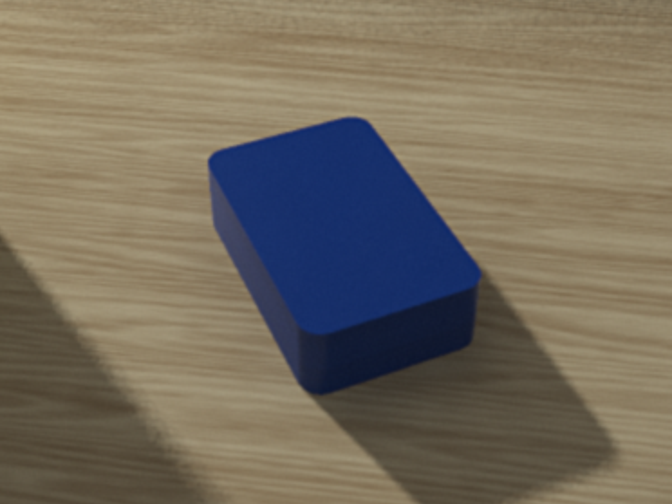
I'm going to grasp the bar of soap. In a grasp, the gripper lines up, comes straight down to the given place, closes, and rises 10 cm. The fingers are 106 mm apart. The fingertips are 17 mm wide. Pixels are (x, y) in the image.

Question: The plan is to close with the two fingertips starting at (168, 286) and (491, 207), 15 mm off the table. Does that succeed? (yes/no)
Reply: yes
